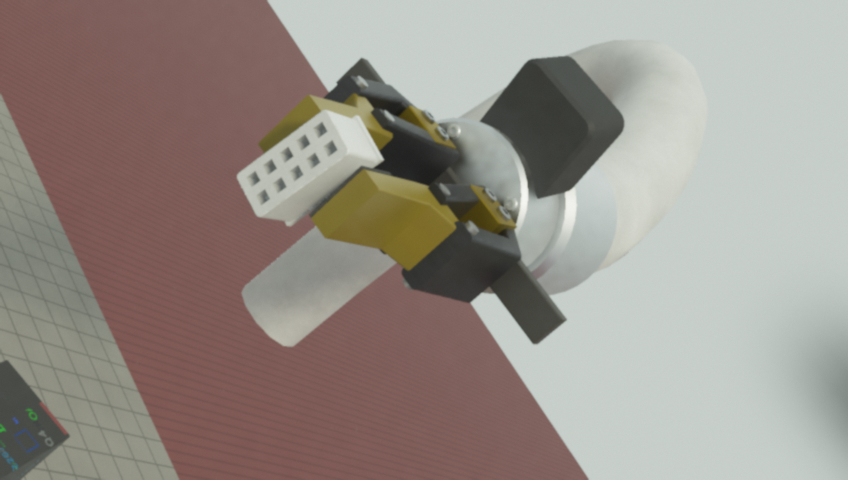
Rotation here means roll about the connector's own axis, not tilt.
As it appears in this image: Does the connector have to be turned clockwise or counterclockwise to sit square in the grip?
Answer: counterclockwise

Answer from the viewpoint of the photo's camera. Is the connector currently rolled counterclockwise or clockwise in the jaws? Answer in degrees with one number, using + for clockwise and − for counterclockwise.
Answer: 8

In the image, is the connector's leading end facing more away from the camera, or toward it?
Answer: toward

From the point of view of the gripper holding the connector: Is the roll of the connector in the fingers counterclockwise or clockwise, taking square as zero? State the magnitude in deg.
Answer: 8° counterclockwise

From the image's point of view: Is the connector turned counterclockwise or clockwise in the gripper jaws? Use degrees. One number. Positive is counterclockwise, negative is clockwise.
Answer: -8
